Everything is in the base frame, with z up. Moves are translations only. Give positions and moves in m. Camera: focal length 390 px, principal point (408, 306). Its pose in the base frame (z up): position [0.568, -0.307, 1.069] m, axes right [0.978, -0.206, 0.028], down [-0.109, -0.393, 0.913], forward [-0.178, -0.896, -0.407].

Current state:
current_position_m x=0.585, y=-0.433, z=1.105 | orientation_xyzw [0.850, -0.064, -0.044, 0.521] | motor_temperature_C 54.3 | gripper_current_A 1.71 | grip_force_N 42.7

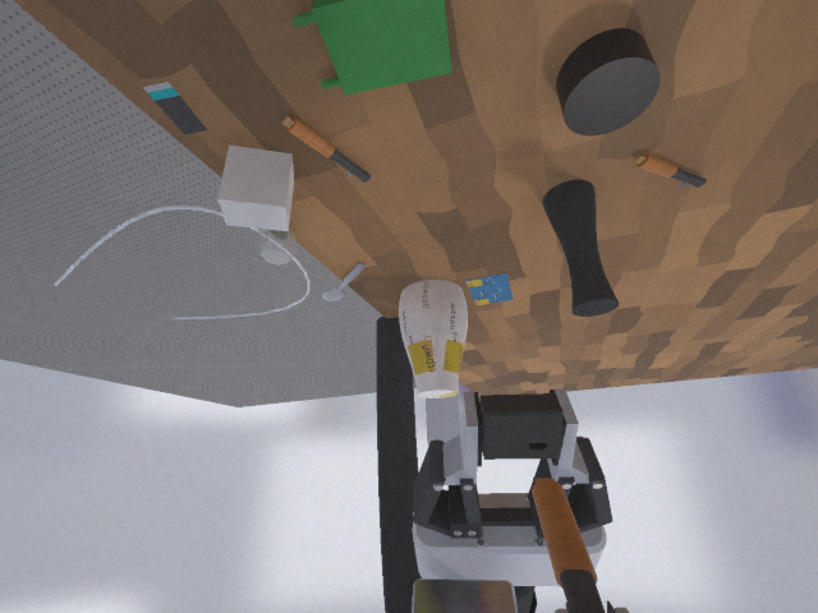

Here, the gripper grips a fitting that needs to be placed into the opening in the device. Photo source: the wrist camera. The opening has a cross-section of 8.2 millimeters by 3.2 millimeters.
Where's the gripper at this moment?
x=0.585, y=-0.433, z=1.105

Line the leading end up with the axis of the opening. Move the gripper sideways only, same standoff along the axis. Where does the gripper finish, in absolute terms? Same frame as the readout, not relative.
x=0.589, y=-0.438, z=1.110
